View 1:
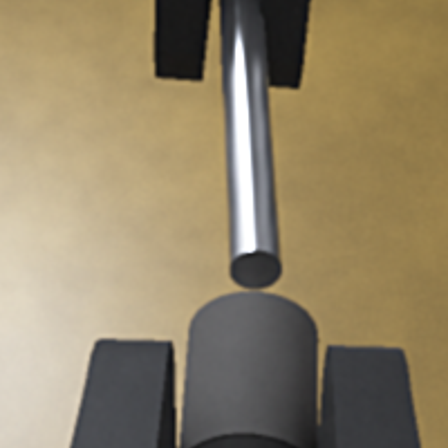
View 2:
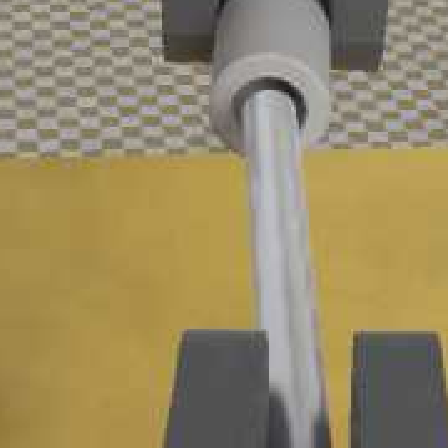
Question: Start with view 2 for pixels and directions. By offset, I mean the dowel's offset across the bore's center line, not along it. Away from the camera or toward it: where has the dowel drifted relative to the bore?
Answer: Toward it

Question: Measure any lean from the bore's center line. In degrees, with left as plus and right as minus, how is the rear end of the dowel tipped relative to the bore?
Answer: -4.0°

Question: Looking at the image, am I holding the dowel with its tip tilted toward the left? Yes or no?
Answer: Yes

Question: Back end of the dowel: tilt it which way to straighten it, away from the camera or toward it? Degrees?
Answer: Toward the camera, 3.3°

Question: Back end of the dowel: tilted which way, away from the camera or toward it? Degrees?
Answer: Away from the camera, 3.3°

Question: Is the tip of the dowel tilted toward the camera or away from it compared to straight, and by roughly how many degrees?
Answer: Toward the camera, 3.3°
